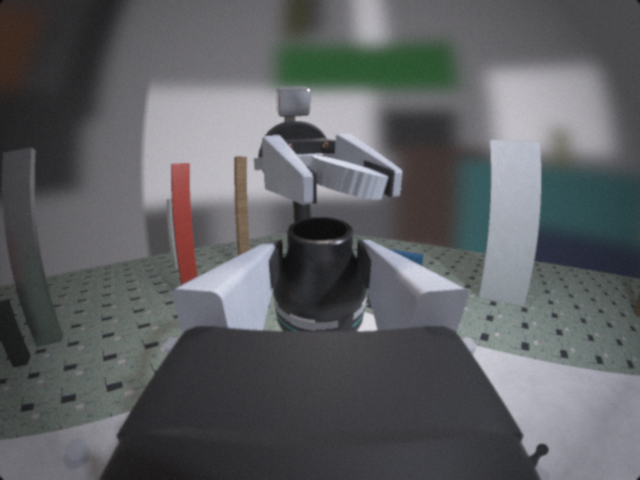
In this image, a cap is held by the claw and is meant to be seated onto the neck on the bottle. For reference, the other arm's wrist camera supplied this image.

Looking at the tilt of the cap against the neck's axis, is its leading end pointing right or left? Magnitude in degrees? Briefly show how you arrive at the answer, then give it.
Leading end at x=344, y=186
10 mm back along its center line: x=348, y=170
If it were straight, that would be at x=344, y=169
The difference has a component of 4.1 px right
At about 1.72 px/mm, that's 4.1 / 1.72 = 2.4 mm
Its back end leans asin(2.4 / 10) = 14° that way, so its leading end points left
So: left, 14°
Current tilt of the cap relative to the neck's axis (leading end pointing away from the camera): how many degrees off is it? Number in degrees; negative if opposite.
-5
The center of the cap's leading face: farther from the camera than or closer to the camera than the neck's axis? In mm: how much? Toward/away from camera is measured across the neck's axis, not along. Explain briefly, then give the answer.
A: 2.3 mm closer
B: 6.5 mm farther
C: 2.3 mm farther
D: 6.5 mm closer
Leading end at x=344, y=186, neck at x=319, y=228
Gap along the axis ≈ 24.7 mm
Pushed straight on, it lands at x=342, y=224
Its miss has a component of 4.3 px farther from the camera
Scale that way ≈ 0.66 px/mm
Offset = 4.3 / 0.66 = 6.5 mm
So: B
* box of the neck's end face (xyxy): [287, 216, 352, 243]
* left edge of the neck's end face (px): x=288, y=228
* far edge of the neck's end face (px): x=321, y=216
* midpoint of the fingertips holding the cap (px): x=356, y=185
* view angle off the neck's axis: 66°
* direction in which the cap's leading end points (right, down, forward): [-0.24, 0.89, 0.38]
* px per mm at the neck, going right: 1.7
